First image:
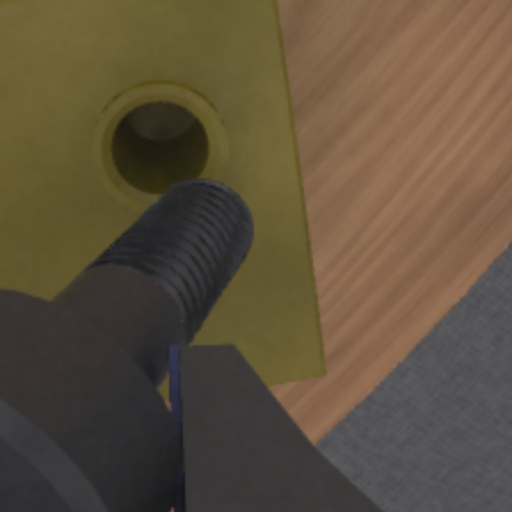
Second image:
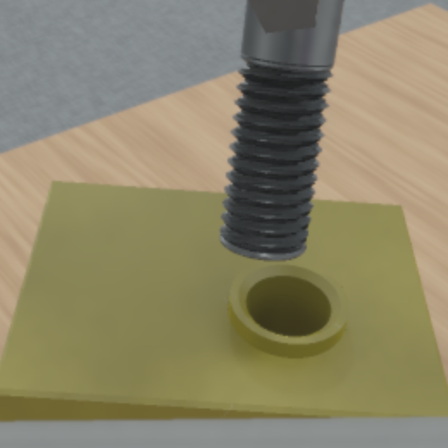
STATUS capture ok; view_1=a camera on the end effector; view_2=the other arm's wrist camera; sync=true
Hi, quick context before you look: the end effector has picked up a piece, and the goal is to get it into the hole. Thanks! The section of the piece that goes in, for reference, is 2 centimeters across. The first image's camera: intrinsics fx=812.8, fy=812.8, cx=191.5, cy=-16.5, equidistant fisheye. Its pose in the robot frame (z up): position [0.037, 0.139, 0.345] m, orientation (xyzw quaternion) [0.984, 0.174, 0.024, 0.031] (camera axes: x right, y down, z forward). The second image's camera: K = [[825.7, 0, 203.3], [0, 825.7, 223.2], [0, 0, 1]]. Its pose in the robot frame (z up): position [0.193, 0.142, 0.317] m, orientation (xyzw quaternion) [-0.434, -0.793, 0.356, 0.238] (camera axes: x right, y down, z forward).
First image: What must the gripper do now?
Tilt the piece's back end 20° to the right, pivoting on its leading end. Move the piece 0.80 cm to the left and 0.89 cm toward the viewer. Then push it straight in.
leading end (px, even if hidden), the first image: [205, 224]
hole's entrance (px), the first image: [160, 151]
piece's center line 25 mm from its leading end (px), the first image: [160, 279]
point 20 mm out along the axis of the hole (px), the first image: [159, 179]
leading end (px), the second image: [262, 245]
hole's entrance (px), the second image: [289, 299]
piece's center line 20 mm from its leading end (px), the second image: [273, 158]
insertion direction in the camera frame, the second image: [-0.07, 0.77, 0.63]
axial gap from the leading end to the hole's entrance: 2.29 cm
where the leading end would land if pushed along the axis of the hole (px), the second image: [251, 317]
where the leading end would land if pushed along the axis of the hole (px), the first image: [200, 187]

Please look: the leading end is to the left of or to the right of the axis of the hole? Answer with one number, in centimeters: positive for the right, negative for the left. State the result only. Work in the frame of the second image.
-0.83

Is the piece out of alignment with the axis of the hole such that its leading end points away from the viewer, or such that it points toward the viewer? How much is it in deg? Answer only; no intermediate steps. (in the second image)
20° toward

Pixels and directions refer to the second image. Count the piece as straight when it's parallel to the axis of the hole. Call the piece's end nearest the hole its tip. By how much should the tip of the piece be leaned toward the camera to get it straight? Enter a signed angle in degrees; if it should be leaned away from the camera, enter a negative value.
-20°
